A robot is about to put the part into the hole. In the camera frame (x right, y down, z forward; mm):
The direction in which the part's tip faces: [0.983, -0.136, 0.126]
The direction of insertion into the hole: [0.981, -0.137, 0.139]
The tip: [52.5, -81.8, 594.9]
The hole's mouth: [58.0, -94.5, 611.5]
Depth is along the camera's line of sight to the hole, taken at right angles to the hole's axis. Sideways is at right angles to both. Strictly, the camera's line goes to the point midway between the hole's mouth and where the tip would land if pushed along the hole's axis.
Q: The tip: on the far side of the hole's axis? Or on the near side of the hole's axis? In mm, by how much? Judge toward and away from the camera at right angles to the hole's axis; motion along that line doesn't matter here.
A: near side, 16.9 mm
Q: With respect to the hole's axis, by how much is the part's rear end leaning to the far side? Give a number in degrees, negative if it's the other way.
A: 1
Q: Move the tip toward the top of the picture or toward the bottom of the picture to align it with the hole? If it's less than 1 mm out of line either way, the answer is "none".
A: up
